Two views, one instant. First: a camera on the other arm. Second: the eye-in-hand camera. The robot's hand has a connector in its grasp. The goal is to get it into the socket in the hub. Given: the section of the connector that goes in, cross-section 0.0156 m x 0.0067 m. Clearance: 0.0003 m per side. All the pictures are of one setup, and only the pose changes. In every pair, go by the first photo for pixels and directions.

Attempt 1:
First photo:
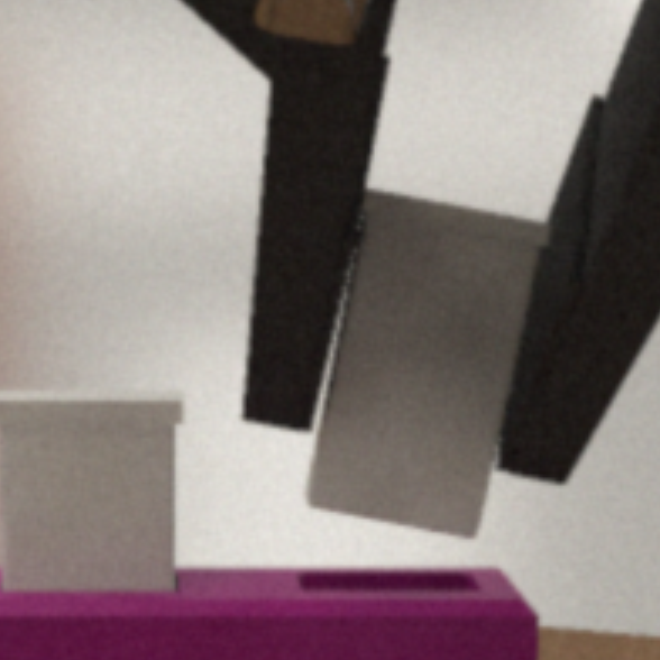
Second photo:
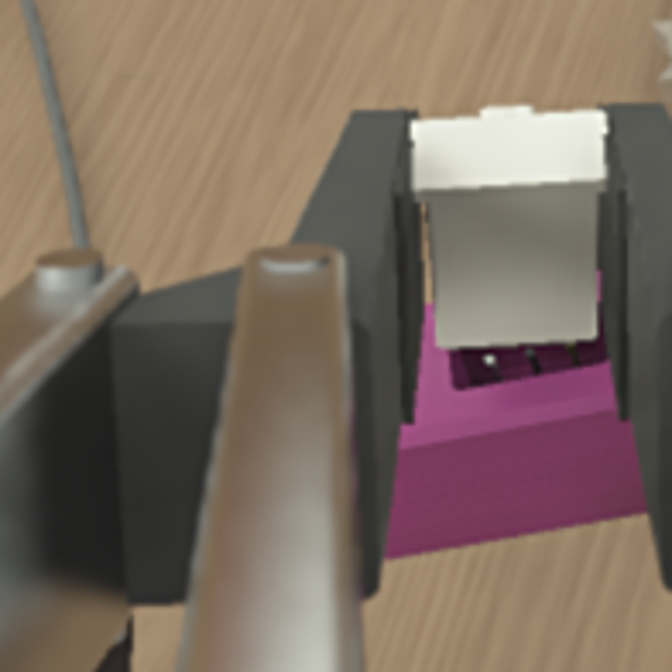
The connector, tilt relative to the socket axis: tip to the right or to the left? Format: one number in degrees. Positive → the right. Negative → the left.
-10.6

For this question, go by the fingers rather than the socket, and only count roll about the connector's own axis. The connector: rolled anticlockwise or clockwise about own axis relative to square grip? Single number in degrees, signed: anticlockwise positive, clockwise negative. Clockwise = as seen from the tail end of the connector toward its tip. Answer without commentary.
2.3

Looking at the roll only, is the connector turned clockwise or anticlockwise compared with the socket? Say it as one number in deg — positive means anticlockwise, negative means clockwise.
-2.6

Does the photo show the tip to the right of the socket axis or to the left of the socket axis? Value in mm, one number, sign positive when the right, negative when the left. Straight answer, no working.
0.0

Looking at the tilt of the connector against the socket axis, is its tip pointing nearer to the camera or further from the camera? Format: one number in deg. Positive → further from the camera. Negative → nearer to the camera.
-2.1

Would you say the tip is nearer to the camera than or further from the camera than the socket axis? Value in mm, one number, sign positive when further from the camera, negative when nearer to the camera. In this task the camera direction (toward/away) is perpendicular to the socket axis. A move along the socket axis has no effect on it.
0.2
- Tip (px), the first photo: (388,517)

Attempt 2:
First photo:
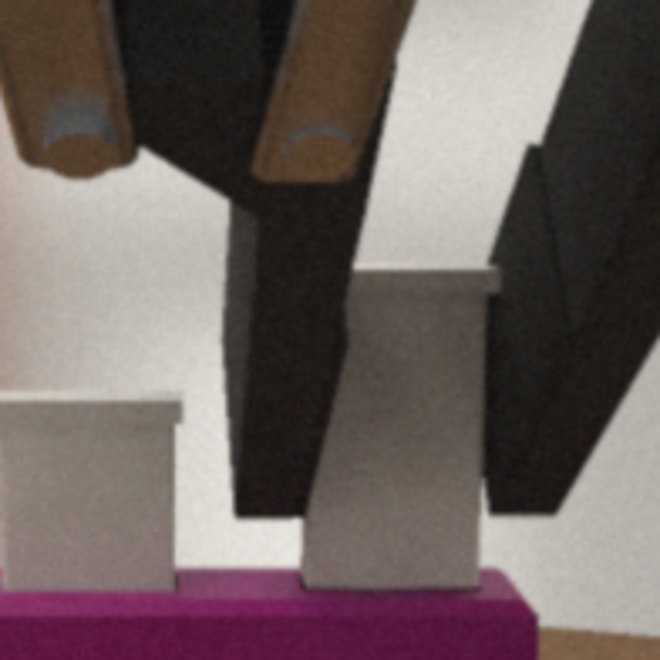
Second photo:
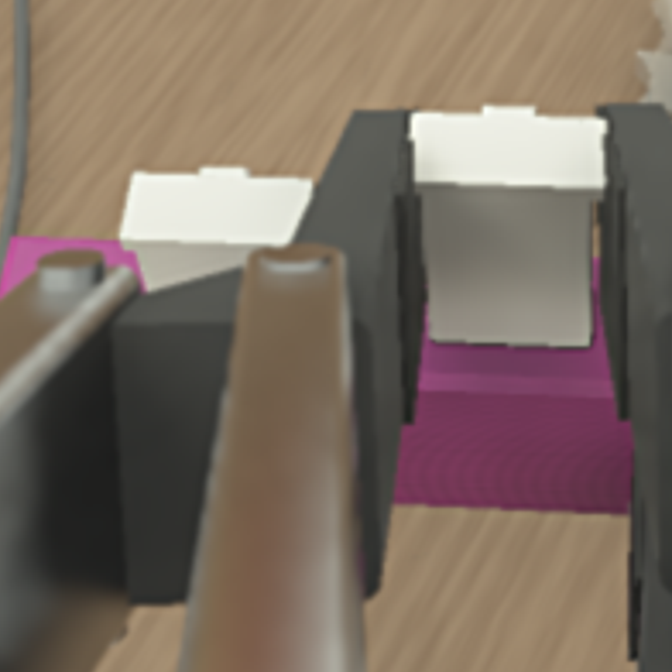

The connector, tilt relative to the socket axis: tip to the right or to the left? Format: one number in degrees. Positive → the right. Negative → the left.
-0.2

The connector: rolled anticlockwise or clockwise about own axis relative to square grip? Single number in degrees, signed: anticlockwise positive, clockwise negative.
-4.1

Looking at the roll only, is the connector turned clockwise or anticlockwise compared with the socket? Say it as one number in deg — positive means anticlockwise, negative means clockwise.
0.0

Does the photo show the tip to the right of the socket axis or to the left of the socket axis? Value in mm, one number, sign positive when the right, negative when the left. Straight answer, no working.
0.0

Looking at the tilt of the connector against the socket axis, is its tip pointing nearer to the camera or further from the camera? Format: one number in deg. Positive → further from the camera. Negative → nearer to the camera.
0.0

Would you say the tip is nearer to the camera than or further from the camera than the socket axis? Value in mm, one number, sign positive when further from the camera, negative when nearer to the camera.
-0.2
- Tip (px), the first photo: (387,580)

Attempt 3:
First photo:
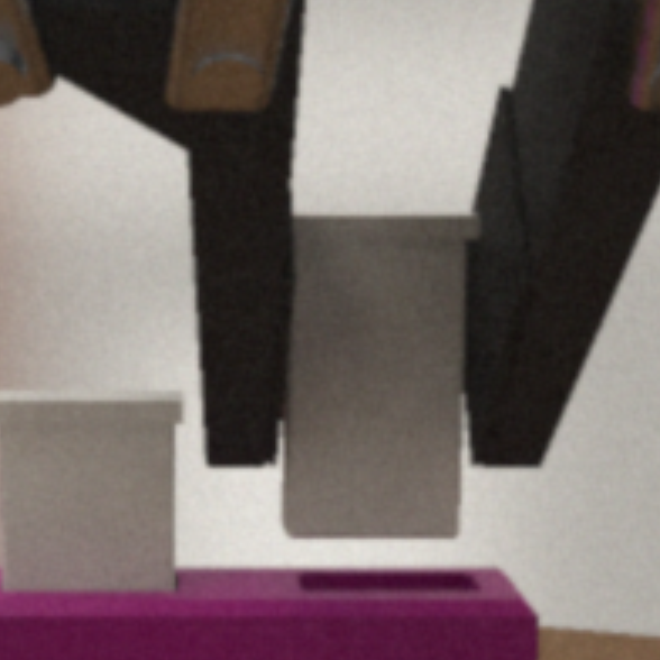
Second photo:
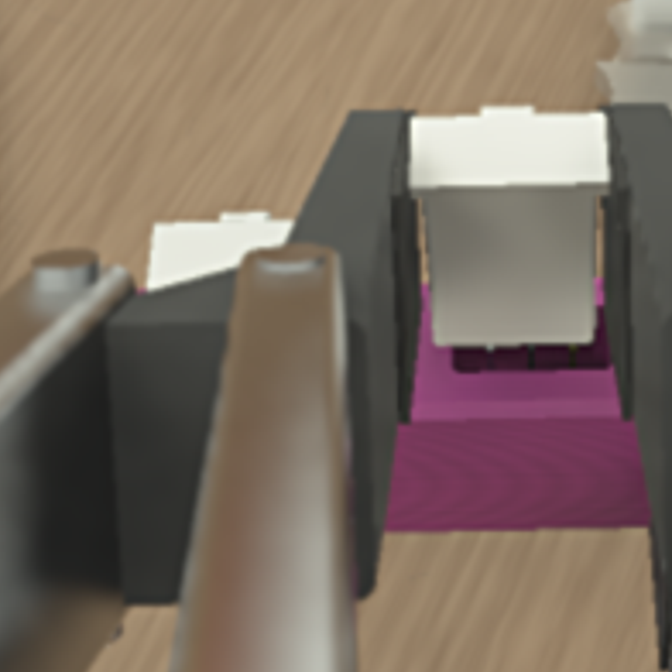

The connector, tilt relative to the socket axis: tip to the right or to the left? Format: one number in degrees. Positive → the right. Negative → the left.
0.0

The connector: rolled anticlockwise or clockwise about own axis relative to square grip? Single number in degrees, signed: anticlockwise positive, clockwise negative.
0.0

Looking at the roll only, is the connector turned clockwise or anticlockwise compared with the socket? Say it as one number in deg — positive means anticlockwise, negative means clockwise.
0.0

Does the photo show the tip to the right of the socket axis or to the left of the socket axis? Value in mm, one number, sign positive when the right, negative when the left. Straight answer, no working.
-1.8

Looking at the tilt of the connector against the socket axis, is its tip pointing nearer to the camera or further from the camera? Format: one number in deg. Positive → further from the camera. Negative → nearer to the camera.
0.0
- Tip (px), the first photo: (369,531)
